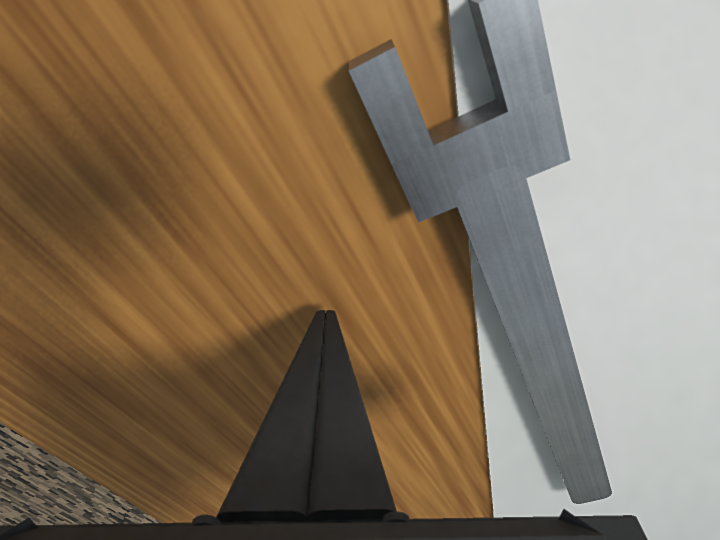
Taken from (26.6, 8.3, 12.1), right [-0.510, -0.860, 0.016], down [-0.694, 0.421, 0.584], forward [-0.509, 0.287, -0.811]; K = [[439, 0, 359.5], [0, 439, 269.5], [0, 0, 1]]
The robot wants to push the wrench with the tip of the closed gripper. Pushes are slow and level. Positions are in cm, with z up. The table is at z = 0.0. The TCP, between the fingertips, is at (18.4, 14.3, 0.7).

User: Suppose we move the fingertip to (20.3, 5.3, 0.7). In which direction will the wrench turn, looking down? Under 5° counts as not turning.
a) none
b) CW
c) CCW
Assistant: b

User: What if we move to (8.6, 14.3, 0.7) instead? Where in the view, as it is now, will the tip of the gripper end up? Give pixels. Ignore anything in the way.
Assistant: (442, 451)

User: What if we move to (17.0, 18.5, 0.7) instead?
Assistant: (256, 381)
